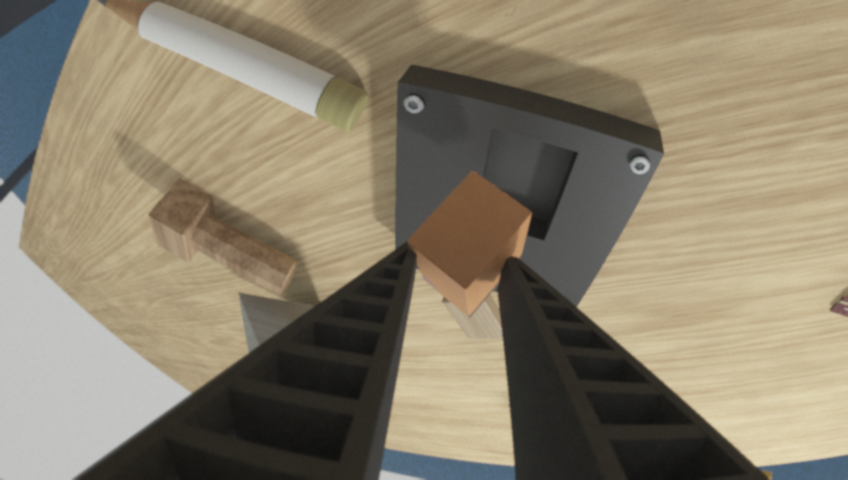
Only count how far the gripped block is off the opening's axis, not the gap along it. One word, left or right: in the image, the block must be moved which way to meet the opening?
right
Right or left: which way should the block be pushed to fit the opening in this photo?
It should be pushed to the right.
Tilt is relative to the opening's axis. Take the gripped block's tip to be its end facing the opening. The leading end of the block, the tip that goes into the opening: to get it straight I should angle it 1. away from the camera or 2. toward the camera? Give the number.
1
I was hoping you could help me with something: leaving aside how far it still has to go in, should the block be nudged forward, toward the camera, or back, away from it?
back
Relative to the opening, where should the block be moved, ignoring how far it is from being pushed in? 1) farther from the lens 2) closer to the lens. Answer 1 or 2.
1
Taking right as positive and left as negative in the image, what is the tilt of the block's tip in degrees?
24°
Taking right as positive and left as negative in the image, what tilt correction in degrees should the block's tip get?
-24°
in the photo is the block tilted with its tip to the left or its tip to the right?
right
